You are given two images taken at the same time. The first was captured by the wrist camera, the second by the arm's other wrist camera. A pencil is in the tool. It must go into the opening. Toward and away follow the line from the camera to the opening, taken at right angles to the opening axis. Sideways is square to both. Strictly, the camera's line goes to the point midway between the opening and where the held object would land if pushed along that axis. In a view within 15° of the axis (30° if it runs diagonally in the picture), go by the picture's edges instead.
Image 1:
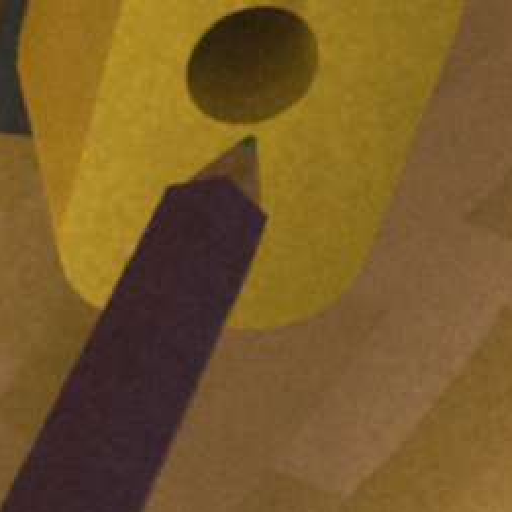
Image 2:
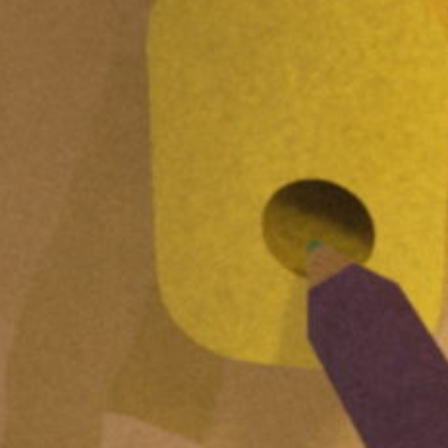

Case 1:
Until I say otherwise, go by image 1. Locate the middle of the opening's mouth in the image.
(252, 67)
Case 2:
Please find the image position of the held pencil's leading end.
(251, 139)
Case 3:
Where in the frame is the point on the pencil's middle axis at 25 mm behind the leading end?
(173, 300)
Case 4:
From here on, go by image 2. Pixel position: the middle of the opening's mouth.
(318, 230)
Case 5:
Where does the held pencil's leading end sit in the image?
(313, 244)
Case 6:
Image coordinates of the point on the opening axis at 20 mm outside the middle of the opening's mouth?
(279, 333)
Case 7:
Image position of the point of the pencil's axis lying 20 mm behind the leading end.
(371, 342)
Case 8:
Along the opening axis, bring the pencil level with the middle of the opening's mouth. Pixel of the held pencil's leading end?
(327, 207)
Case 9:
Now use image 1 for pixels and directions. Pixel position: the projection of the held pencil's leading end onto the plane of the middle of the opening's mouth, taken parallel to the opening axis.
(233, 93)
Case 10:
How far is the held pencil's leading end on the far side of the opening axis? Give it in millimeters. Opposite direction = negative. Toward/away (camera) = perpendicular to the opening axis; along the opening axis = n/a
1.6
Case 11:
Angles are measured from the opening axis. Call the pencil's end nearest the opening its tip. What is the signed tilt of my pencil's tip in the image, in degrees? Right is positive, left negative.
21°
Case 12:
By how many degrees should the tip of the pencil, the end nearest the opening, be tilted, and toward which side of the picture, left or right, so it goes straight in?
21° to the left
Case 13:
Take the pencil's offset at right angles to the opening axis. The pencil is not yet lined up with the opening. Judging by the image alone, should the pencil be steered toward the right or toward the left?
Toward the right
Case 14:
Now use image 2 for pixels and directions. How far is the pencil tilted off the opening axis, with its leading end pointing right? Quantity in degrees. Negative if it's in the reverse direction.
-21
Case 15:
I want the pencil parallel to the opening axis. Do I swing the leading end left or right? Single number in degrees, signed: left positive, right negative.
-21
